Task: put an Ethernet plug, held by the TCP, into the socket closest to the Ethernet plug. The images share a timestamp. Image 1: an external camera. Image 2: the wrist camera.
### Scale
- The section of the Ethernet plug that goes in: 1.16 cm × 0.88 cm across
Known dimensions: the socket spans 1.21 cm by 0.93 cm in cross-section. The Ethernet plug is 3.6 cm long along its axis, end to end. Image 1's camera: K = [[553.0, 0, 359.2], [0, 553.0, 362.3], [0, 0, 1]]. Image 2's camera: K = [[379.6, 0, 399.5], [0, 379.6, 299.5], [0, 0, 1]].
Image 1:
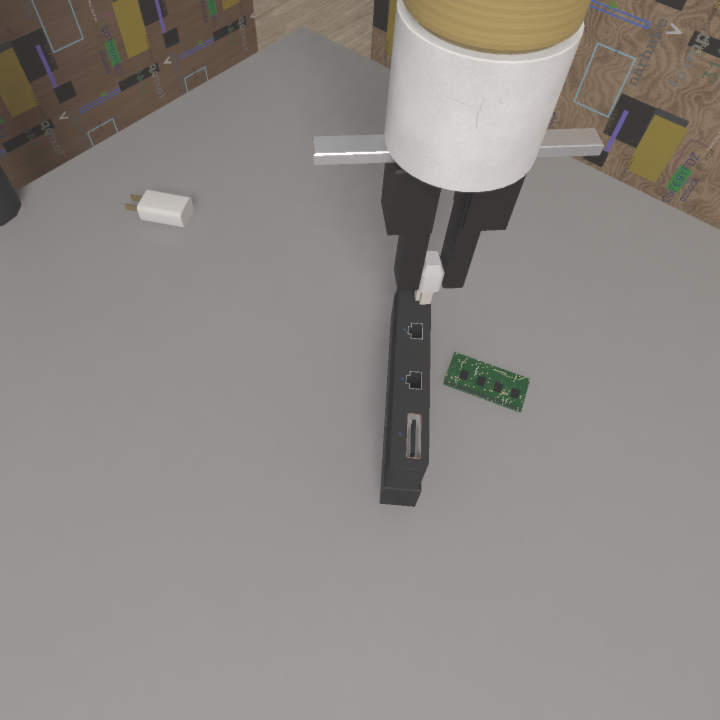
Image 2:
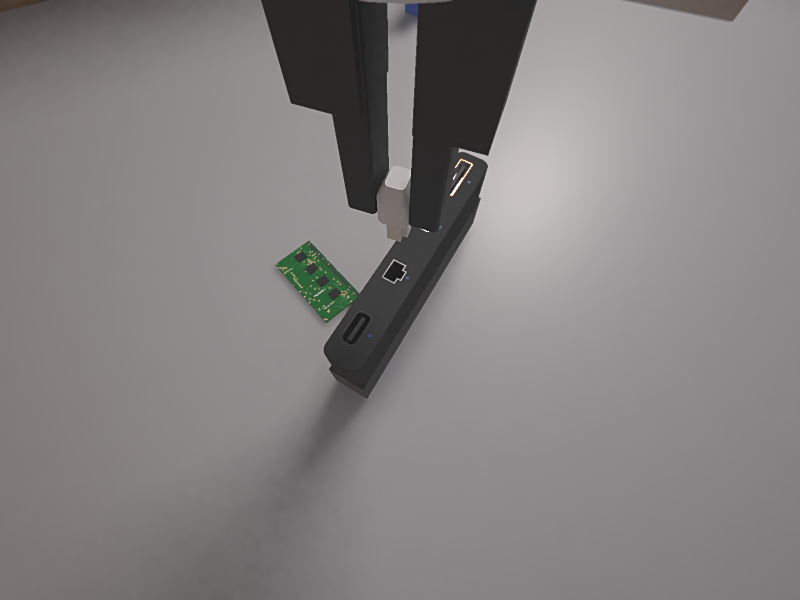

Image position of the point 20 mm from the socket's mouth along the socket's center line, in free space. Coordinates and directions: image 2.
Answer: (393, 253)

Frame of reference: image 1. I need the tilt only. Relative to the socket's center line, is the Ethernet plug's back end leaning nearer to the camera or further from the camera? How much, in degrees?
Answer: 0 degrees

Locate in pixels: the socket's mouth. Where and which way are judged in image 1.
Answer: (417, 331)

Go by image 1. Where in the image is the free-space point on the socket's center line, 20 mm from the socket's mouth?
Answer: (421, 313)

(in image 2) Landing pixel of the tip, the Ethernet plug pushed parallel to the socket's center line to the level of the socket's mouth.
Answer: (397, 269)

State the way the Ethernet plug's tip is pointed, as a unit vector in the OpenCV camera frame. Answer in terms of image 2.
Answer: [-0.01, 0.40, 0.92]

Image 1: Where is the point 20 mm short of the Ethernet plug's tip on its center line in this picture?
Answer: (428, 276)

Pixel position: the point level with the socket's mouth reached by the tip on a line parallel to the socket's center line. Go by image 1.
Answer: (415, 333)

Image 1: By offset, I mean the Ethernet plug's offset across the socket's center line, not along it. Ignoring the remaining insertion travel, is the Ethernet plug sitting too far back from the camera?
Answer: No.

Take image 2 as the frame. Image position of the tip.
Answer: (397, 230)

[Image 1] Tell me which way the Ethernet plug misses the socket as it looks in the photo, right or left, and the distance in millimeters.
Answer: Left, 0.9 millimeters

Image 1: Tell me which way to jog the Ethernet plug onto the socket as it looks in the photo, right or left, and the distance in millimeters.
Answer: Right, 0.9 millimeters

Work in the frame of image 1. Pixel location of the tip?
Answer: (423, 297)

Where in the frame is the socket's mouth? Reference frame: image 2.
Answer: (394, 271)

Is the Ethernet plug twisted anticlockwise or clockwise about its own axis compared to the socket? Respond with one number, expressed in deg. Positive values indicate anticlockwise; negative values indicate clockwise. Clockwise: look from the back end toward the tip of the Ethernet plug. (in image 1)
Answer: 11

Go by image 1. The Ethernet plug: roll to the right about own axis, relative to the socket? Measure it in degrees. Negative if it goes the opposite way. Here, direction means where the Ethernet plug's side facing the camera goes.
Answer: 11

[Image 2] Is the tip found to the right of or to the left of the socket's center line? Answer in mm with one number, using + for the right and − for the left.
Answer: 2.0

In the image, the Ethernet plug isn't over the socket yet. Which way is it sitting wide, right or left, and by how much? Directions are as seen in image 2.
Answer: Right, 2.0 mm
